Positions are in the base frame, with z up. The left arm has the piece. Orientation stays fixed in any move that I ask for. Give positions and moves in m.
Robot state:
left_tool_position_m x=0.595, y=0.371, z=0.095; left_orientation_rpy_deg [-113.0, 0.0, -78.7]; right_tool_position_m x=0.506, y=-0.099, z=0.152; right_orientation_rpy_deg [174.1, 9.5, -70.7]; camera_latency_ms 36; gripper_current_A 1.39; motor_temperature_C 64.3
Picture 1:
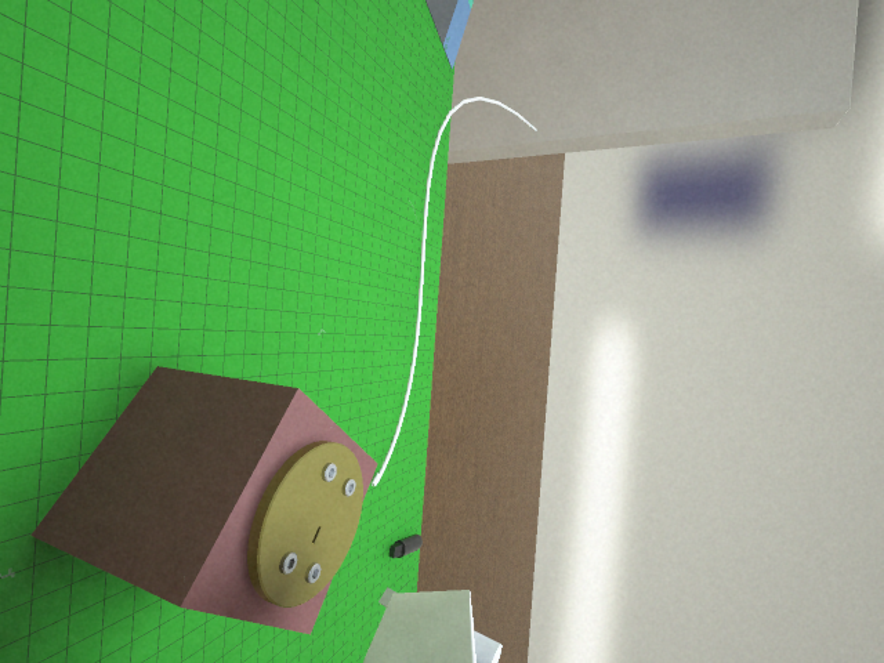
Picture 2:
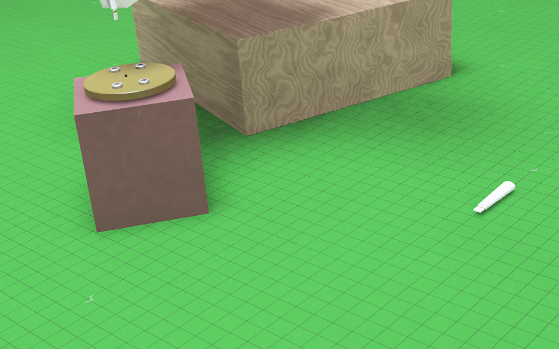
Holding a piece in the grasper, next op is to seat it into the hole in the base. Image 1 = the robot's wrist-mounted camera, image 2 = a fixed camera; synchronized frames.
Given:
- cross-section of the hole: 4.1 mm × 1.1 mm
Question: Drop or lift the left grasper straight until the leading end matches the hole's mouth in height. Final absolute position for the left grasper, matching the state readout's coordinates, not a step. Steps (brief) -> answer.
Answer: Now at x=0.595, y=0.371, z=0.095
Move by x=0.000, y=0.000, z=-0.023
x: 0.595 + 0.000 = 0.595
y: 0.371 + 0.000 = 0.371
z: 0.095 - 0.023 = 0.072
So: x=0.595, y=0.371, z=0.072
